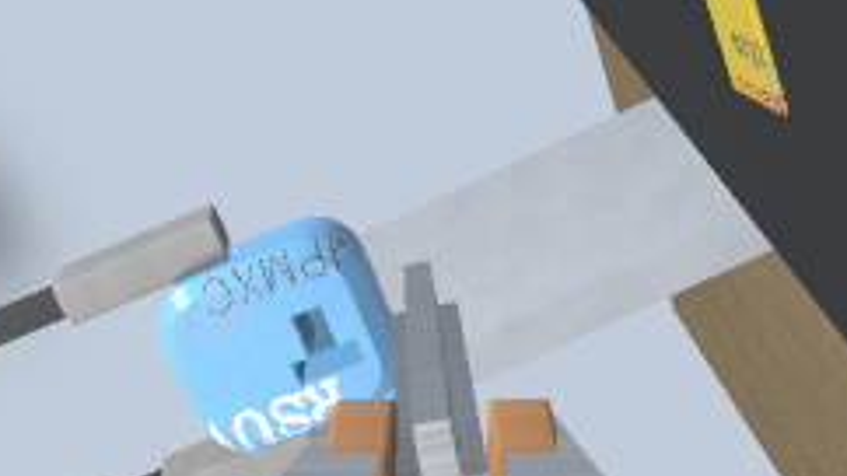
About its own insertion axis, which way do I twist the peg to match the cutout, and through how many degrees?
Counterclockwise, through 11 degrees.
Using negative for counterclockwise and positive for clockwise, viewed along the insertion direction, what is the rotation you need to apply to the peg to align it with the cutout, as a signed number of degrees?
-11°
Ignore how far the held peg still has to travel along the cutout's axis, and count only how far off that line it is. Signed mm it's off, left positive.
-14 mm
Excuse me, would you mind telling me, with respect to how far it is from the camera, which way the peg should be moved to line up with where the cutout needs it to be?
Farther from the camera
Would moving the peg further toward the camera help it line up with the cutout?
No
